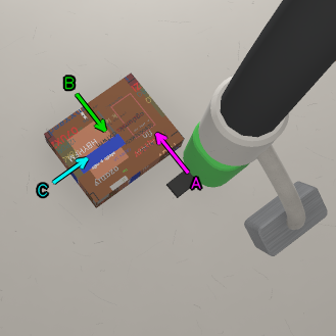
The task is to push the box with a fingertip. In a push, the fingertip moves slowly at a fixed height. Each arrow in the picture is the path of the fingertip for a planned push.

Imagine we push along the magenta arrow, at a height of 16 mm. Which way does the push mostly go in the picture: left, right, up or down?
up

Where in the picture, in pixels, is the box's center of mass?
(113, 140)

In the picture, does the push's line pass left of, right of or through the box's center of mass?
Right of it

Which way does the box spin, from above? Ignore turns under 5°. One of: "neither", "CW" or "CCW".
CCW
